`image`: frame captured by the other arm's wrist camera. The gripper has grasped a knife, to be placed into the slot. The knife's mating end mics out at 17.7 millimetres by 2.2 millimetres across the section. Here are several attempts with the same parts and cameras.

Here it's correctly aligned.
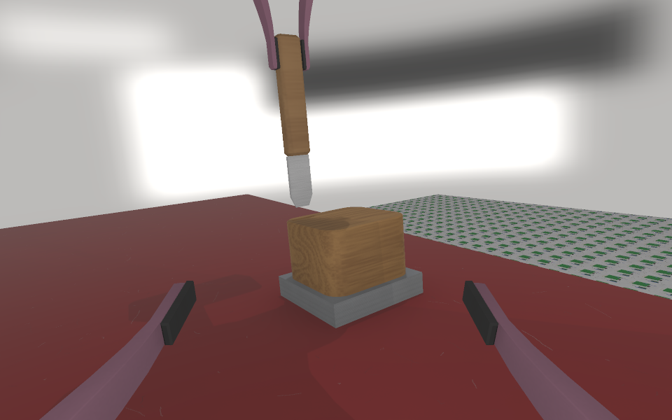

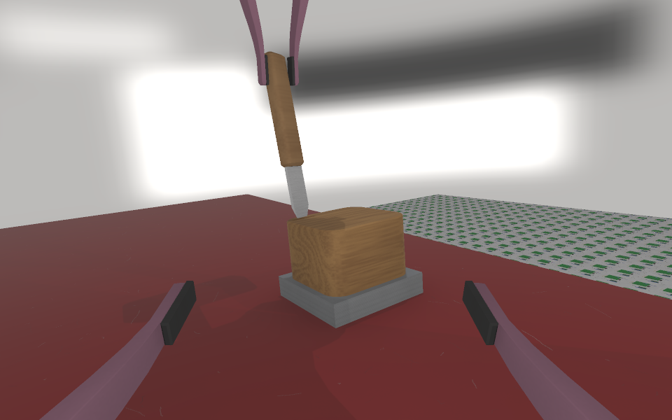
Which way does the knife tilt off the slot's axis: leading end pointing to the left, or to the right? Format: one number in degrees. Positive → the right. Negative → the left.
5
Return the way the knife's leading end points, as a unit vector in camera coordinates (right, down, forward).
[0.18, 0.98, 0.04]

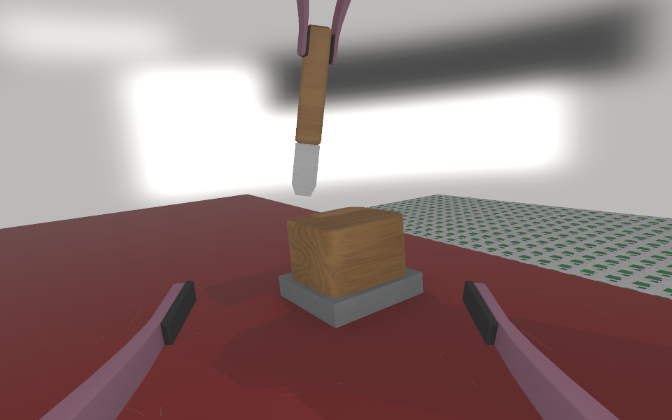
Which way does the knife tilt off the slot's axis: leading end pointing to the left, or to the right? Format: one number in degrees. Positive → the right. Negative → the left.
-11
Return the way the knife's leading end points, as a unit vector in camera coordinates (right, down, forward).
[-0.10, 0.99, 0.09]

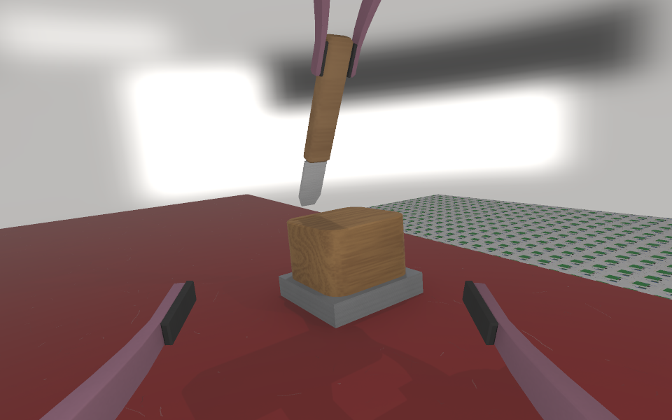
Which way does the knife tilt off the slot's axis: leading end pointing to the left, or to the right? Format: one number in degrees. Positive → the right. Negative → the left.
-13
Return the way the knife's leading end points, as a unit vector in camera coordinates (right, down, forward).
[-0.18, 0.83, 0.53]

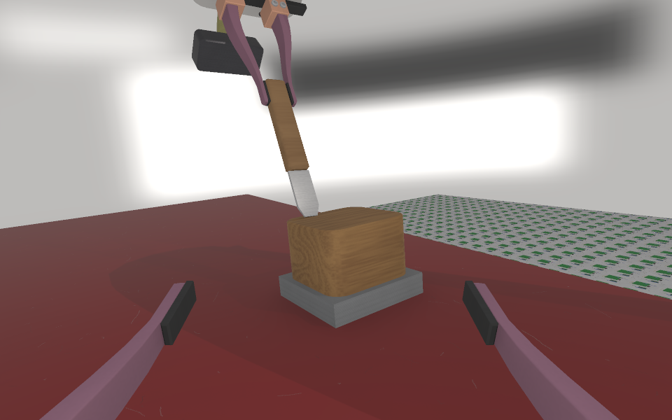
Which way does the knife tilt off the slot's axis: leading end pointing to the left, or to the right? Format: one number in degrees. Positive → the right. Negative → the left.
10
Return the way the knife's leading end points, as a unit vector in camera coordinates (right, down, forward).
[0.28, 0.93, -0.26]

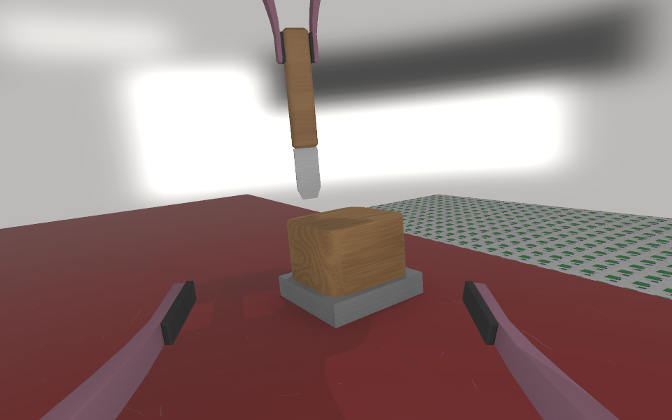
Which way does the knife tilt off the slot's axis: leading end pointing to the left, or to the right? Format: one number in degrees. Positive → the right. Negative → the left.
0
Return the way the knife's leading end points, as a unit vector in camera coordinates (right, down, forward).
[0.08, 0.98, 0.17]

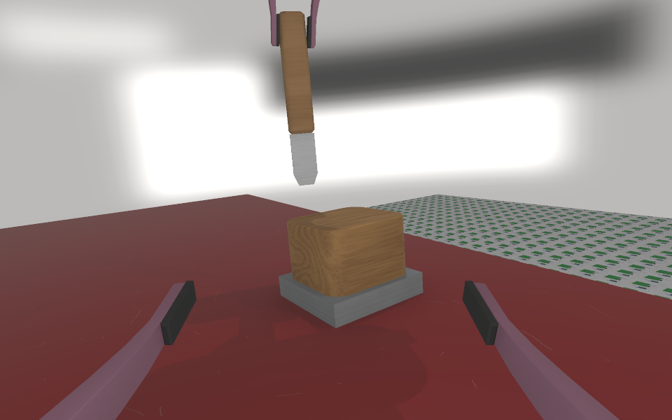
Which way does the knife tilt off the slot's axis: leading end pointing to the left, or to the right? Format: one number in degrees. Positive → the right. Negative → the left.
0
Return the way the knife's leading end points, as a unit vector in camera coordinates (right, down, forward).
[0.08, 0.98, 0.17]

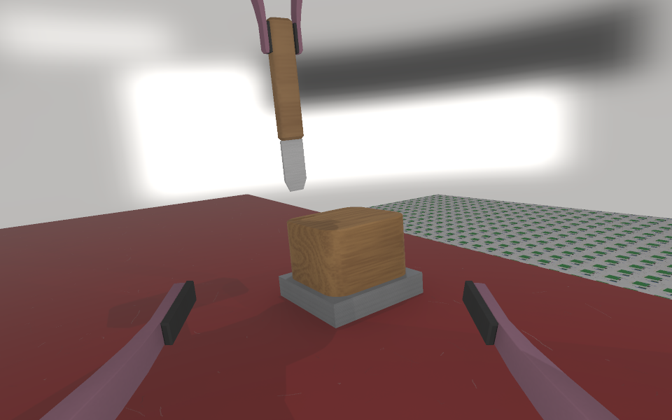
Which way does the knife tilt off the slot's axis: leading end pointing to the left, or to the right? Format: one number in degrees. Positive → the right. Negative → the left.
1
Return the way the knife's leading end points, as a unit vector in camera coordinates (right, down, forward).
[0.09, 0.97, 0.21]
